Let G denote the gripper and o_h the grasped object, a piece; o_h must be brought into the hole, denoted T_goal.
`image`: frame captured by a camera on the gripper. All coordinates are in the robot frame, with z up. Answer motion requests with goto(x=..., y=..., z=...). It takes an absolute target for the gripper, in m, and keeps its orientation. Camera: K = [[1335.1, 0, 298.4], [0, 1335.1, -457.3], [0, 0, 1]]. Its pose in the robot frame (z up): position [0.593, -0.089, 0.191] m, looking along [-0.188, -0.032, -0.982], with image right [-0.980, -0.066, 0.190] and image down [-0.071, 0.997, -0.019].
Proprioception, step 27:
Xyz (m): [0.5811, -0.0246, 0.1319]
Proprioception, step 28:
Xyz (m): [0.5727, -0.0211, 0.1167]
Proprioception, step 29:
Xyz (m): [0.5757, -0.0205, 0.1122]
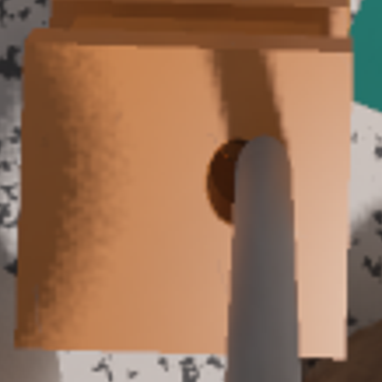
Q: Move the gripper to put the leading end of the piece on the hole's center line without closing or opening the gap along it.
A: goto(x=0.5786, y=-0.0194, z=0.1116)
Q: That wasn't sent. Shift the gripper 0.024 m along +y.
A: goto(x=0.5757, y=0.0035, z=0.1122)
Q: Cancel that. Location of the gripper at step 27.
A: [0.5811, -0.0246, 0.1319]
